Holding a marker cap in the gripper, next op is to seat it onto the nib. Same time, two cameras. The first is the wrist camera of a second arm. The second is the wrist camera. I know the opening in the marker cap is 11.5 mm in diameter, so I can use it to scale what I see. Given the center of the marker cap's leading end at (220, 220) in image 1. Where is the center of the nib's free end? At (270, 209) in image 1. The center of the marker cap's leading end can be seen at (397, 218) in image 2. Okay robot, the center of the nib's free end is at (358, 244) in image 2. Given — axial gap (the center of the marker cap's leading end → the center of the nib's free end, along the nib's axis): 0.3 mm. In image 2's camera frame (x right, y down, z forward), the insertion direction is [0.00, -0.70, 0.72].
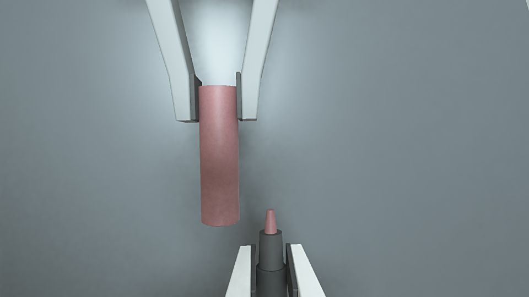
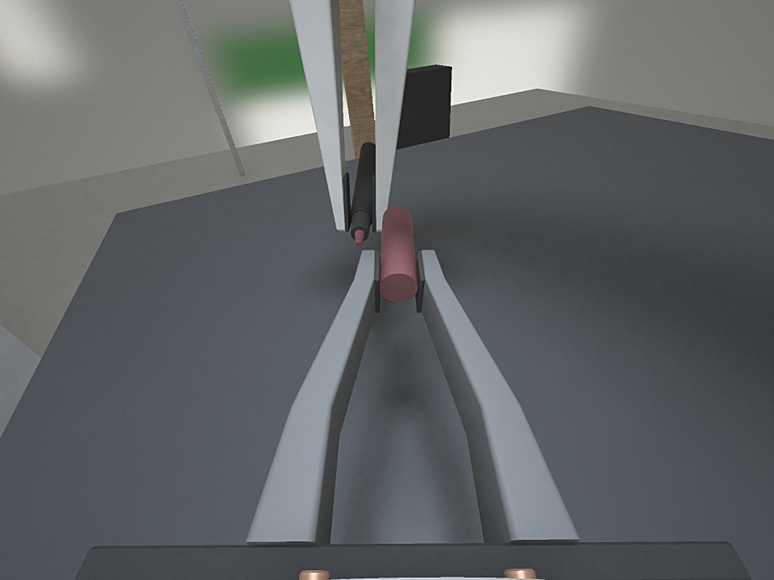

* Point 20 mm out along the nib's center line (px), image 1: (269, 163)
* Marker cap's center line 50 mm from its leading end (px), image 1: (218, 89)
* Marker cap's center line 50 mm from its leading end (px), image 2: (398, 287)
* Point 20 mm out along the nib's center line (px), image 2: (355, 269)
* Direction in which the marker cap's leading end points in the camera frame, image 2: [0.02, -0.68, 0.74]
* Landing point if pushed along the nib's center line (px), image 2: (397, 218)
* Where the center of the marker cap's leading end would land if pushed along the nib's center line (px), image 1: (220, 221)
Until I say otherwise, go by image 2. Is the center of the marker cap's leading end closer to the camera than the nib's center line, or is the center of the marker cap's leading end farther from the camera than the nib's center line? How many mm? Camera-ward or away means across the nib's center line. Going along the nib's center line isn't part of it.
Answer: Closer, 17.1 mm
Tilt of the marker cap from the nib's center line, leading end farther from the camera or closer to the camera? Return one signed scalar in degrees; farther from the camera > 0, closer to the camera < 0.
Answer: 1
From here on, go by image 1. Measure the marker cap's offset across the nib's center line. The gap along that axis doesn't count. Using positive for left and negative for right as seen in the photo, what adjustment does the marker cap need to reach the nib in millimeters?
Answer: -20.3 mm
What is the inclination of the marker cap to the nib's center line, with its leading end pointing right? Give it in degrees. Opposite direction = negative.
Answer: -1
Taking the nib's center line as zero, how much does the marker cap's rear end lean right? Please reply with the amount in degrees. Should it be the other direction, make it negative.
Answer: 1
